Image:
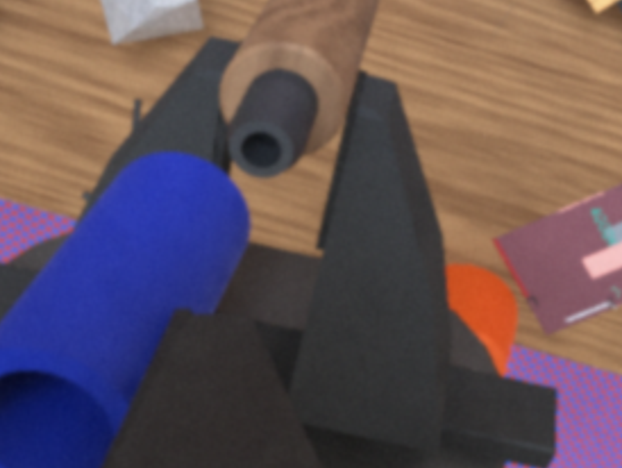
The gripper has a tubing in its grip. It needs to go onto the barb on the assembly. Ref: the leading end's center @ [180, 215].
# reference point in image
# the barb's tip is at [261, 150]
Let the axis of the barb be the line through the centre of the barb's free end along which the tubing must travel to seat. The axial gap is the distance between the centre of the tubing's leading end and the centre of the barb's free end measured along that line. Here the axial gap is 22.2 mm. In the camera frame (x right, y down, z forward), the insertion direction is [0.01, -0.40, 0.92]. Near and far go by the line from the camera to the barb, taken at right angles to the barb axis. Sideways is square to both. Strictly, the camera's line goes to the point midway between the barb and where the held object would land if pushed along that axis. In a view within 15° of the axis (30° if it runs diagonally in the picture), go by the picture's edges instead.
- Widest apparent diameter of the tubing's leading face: 147 px
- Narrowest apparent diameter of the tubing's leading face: 120 px
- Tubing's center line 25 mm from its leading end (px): [54, 411]
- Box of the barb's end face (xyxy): [229, 121, 293, 178]
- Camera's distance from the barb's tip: 11.6 cm
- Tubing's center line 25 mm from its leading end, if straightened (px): [76, 411]
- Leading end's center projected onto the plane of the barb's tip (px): [237, 108]

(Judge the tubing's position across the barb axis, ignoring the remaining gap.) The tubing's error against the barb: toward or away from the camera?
Toward

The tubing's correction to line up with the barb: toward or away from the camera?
Away

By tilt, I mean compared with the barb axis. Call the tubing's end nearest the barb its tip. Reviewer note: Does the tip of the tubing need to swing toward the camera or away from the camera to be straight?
The tip needs to swing 2° away from the camera.

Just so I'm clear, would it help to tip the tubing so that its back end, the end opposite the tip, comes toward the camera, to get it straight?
Yes

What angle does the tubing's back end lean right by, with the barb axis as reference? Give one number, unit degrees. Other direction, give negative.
-3
